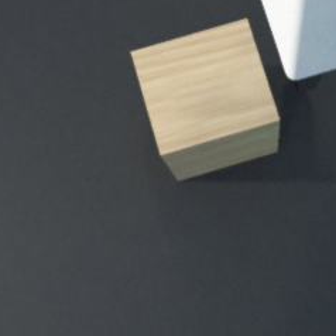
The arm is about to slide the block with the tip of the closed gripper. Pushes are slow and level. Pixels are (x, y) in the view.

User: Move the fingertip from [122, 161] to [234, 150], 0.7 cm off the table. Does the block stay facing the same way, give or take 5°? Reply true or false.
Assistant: false
